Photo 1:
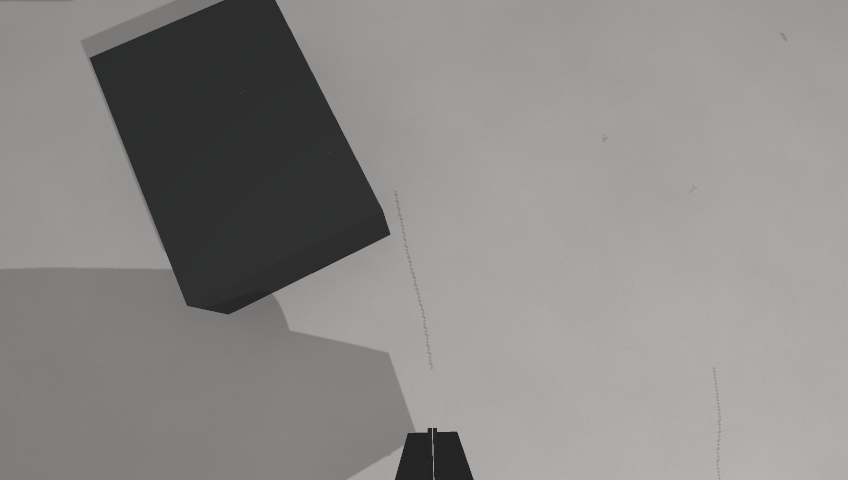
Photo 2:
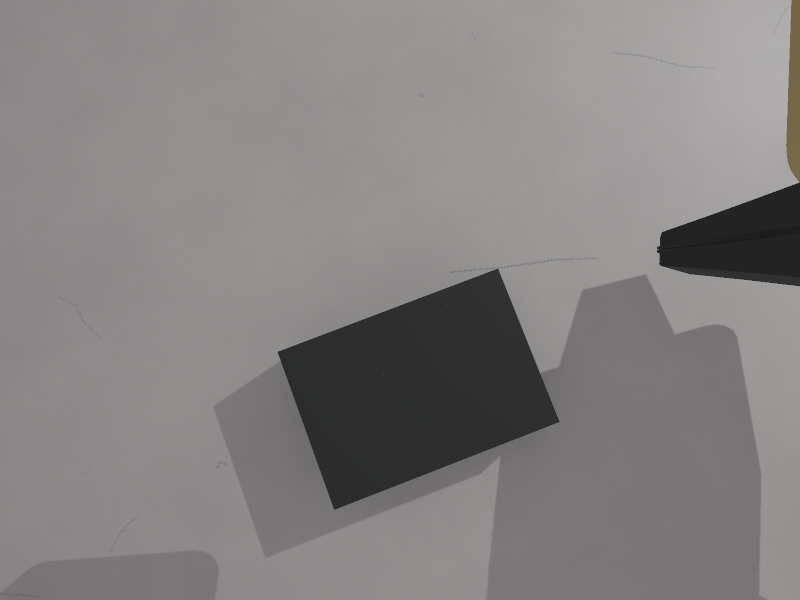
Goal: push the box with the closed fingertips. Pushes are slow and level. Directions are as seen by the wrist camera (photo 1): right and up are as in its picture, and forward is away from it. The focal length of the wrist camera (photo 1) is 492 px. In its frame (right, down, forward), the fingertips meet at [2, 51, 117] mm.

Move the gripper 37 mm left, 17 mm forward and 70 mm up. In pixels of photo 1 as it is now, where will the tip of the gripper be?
[295, 173]

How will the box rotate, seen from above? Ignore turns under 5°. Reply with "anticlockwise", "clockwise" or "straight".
anticlockwise
